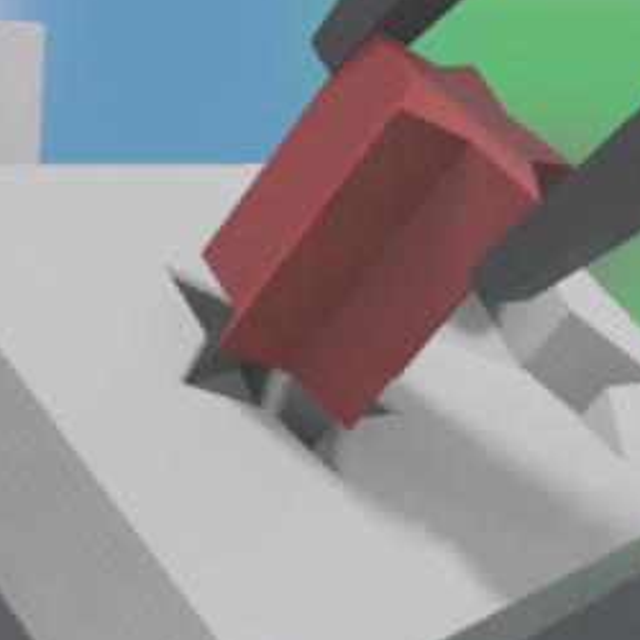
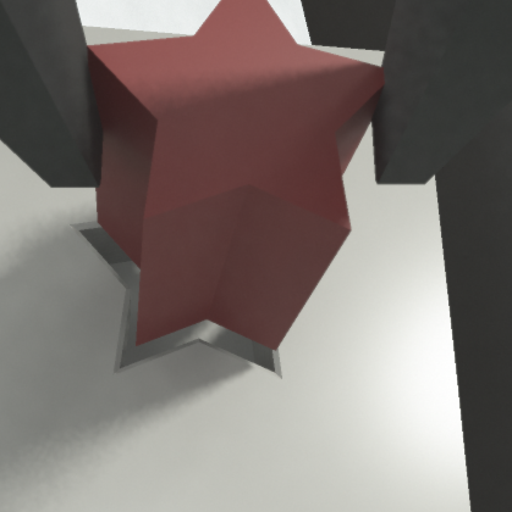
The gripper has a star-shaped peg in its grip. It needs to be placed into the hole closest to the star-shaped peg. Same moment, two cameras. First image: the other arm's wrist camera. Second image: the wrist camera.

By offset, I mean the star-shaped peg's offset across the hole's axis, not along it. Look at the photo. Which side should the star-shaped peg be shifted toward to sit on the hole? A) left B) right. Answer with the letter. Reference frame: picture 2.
A
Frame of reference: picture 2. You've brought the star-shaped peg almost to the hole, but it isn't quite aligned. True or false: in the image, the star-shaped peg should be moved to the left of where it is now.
True
